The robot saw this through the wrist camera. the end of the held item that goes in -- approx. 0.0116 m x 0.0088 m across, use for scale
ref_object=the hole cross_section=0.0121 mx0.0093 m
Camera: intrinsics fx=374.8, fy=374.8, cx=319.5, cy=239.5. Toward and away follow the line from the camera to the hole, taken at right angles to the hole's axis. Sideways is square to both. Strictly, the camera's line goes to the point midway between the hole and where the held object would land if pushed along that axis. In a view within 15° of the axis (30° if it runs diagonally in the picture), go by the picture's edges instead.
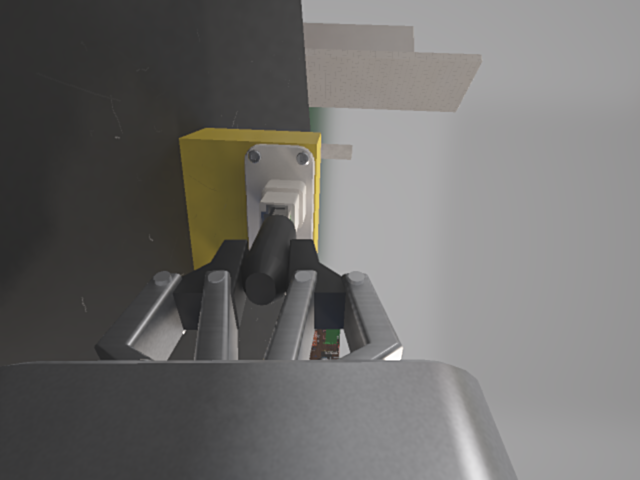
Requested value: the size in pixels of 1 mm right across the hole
2.3

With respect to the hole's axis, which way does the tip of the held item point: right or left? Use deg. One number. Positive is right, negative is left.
-1

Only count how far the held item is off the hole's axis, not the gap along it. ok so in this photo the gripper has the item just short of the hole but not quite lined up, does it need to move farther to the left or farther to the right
farther to the left

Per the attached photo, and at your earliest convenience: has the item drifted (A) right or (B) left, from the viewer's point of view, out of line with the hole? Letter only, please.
A

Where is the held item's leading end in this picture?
[283, 221]

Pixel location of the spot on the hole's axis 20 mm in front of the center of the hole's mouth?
[268, 239]

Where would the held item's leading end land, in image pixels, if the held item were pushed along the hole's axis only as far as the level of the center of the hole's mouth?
[283, 221]

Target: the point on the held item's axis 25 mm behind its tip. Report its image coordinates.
[275, 245]

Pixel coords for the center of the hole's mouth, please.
[277, 220]

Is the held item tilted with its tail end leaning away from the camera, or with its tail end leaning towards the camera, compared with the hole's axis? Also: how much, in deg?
1° towards

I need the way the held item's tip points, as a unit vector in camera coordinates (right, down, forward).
[0.03, -0.40, 0.92]
